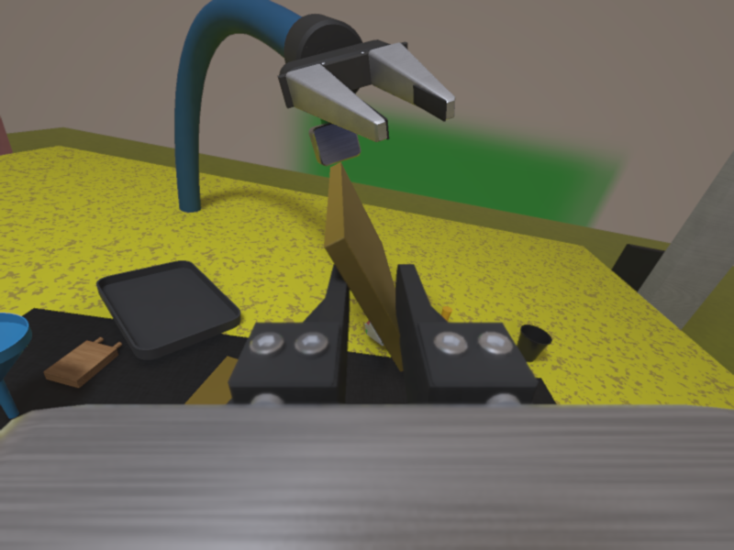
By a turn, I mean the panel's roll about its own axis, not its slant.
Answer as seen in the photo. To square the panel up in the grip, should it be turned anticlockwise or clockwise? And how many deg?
Clockwise, 26 degrees
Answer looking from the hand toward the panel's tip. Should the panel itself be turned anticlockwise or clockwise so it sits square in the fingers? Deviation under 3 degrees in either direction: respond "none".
Clockwise
